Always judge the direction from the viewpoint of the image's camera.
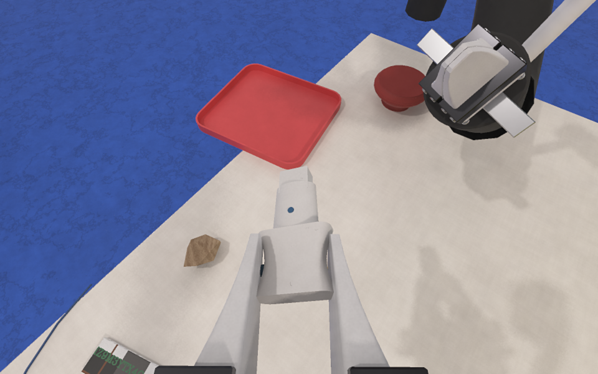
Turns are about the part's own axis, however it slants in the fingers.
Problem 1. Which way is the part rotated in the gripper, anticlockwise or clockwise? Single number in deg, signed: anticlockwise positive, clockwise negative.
+19

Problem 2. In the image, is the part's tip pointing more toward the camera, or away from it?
Away

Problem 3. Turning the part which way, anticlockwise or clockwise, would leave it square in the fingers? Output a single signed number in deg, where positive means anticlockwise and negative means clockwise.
-19
